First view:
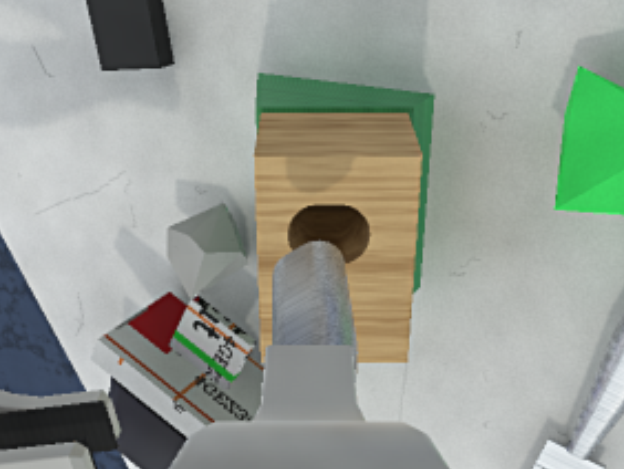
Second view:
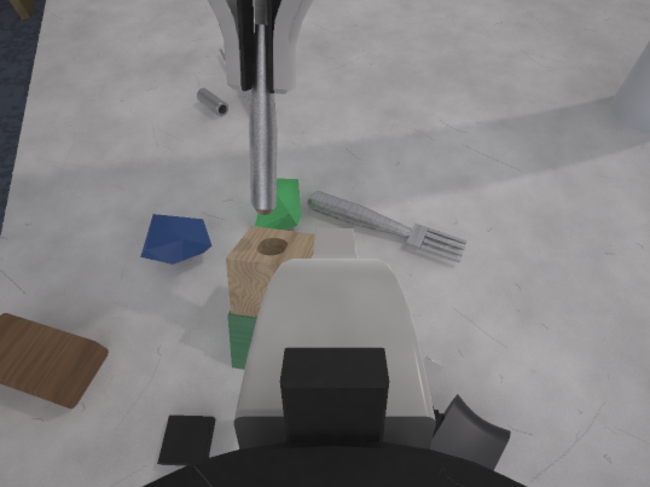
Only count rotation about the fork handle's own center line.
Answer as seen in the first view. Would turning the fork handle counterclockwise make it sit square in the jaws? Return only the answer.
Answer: No
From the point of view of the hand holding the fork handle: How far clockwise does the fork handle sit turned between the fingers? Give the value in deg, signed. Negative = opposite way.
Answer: -31
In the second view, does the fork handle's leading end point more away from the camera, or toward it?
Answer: Away
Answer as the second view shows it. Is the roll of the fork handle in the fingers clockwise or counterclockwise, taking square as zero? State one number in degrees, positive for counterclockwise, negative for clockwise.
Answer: 31
